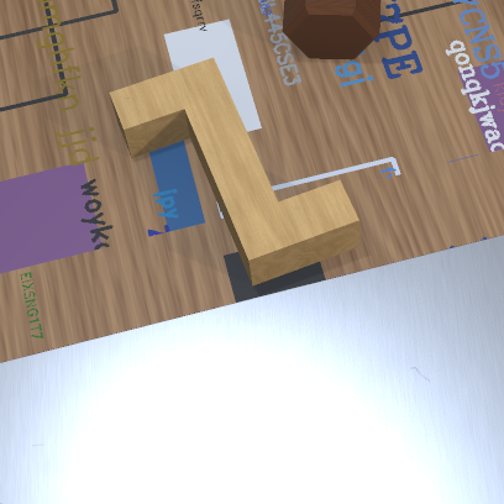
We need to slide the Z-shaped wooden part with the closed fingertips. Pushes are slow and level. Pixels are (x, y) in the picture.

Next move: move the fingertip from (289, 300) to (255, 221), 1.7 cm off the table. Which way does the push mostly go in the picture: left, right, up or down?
up

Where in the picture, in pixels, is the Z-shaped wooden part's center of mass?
(232, 168)

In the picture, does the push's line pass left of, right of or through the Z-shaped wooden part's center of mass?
Through it

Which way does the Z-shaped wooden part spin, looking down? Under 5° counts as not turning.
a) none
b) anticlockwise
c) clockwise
a
